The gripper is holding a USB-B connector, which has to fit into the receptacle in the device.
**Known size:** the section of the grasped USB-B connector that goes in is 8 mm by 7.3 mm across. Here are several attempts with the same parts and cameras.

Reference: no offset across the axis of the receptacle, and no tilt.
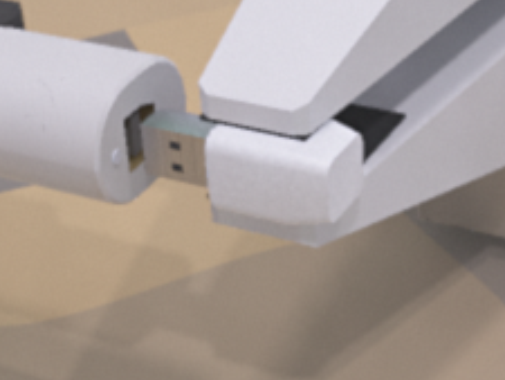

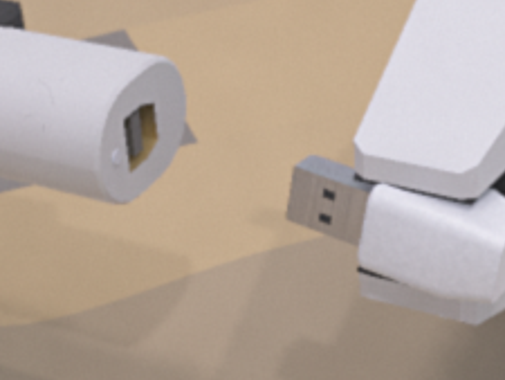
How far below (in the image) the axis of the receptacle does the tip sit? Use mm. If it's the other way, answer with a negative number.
1.9

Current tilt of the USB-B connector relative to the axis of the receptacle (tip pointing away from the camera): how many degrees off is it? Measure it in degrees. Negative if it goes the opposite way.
-3

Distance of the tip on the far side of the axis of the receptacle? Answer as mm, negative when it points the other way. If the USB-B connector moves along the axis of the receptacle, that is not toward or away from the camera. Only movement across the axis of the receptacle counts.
-3.0

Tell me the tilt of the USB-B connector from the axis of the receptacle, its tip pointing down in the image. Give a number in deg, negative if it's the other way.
-7

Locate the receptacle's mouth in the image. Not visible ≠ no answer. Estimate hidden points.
(141, 134)

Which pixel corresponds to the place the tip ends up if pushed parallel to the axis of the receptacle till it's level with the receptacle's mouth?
(128, 144)

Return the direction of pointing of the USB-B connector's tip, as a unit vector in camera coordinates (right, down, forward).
[-0.84, -0.34, 0.42]

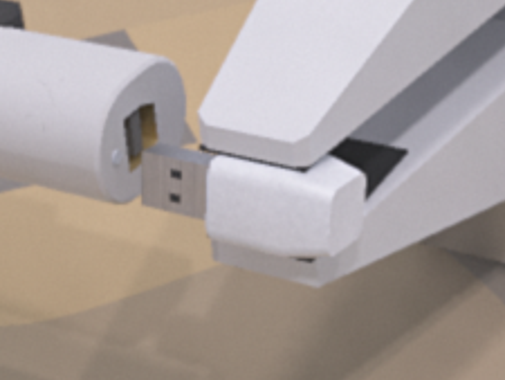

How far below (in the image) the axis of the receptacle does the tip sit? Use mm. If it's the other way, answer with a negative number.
4.6

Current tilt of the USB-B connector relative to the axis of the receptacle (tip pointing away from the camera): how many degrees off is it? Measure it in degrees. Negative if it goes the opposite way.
0

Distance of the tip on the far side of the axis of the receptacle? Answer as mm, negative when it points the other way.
-2.0

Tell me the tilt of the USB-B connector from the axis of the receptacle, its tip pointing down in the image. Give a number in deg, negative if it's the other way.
0

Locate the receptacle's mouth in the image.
(141, 134)

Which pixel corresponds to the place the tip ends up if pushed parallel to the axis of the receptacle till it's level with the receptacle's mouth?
(127, 164)

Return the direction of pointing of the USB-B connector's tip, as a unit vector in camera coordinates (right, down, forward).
[-0.85, -0.22, 0.48]

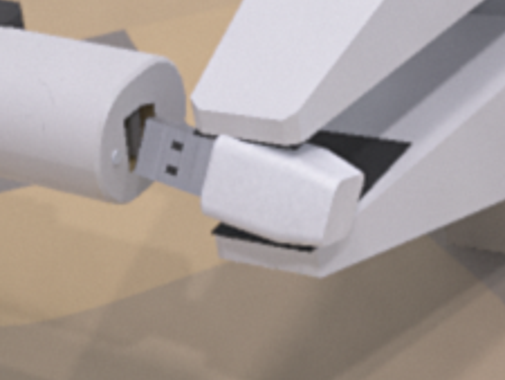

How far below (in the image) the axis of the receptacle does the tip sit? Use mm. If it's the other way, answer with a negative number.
0.9

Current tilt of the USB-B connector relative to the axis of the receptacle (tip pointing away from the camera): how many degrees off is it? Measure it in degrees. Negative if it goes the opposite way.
-5

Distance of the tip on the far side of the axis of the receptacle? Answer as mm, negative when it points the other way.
-1.3

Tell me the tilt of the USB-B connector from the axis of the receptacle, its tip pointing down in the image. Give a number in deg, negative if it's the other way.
-6

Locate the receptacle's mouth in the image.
(141, 134)

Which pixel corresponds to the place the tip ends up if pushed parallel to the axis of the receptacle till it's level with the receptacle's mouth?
(135, 139)

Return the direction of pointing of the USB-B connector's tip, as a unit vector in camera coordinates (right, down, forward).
[-0.86, -0.32, 0.40]

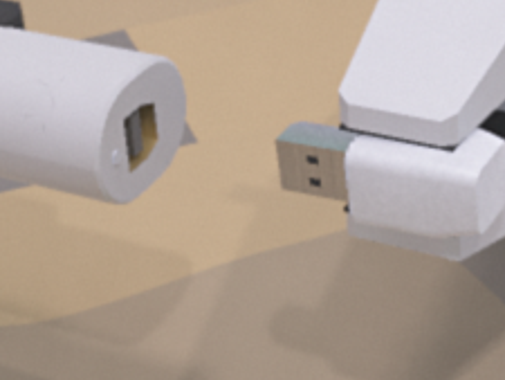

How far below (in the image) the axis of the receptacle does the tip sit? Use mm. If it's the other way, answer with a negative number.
-2.0

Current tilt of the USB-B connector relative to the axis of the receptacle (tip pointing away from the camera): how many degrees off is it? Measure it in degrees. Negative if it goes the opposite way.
3

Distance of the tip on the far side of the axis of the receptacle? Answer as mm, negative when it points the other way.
3.6

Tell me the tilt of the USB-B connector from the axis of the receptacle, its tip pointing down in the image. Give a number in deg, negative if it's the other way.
2

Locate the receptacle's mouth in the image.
(141, 134)

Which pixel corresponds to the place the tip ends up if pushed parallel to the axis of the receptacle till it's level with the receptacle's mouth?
(156, 123)

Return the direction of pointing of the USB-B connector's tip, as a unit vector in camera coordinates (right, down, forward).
[-0.83, -0.19, 0.52]

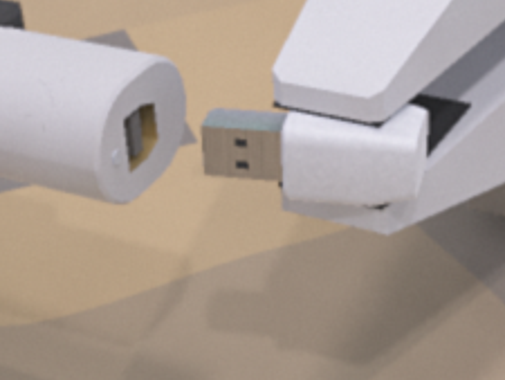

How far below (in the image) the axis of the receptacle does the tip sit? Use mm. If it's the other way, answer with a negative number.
-1.5

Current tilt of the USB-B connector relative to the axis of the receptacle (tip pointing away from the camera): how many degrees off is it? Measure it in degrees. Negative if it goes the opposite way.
-13

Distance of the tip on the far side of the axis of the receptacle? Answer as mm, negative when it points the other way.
2.4

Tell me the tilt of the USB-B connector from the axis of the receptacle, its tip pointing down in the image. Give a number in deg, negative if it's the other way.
7

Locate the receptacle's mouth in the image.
(141, 134)

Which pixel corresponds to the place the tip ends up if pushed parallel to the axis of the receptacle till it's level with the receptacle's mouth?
(151, 125)

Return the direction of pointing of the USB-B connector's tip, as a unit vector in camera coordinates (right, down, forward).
[-0.96, -0.09, 0.27]

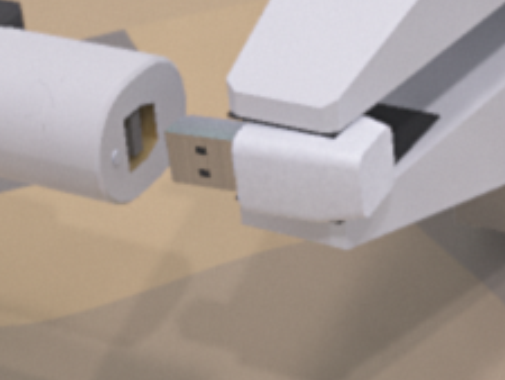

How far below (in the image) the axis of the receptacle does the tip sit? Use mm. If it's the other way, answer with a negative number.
0.3

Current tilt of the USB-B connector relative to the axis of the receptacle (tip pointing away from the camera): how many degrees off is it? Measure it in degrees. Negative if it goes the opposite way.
1

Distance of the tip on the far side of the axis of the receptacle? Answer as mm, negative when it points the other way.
-1.4

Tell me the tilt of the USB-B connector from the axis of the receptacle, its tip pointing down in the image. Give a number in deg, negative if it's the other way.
4

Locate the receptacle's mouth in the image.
(141, 134)

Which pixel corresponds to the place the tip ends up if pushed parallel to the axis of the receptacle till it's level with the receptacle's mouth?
(136, 134)

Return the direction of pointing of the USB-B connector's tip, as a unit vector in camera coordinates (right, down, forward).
[-0.86, -0.15, 0.49]

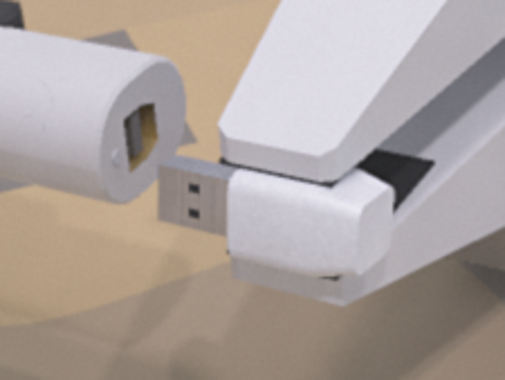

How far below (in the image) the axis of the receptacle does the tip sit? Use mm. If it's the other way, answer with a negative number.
5.8

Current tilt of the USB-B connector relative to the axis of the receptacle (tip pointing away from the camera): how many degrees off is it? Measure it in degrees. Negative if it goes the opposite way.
0

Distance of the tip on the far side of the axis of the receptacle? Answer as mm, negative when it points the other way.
-9.4

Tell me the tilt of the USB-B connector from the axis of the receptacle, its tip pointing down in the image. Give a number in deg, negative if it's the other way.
0

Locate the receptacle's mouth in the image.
(141, 134)

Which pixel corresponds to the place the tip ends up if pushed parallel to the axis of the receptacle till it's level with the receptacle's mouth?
(98, 166)

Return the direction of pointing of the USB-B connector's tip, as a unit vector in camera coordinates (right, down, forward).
[-0.85, -0.22, 0.48]
